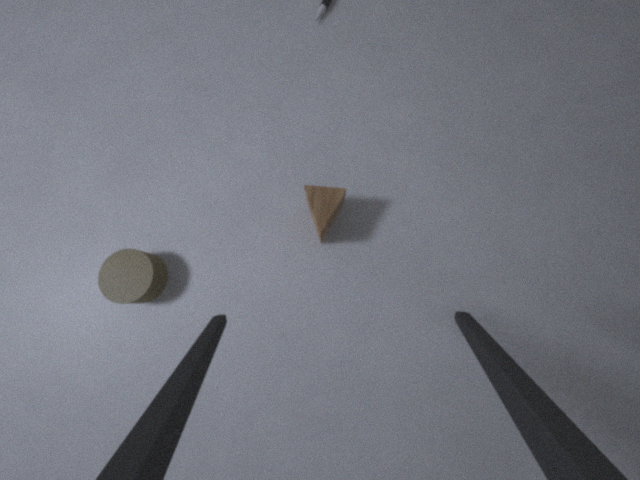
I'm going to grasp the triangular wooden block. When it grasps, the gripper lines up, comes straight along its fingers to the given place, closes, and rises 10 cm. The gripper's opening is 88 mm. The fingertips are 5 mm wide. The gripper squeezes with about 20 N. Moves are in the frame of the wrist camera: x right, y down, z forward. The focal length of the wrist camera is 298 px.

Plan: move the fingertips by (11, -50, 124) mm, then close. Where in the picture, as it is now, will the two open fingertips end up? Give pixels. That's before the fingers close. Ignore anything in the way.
(289, 215) and (398, 213)

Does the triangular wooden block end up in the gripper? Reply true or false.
true

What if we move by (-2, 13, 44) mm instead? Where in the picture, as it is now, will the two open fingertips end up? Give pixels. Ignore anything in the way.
(248, 321) and (413, 319)

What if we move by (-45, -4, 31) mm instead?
(153, 293) and (332, 290)
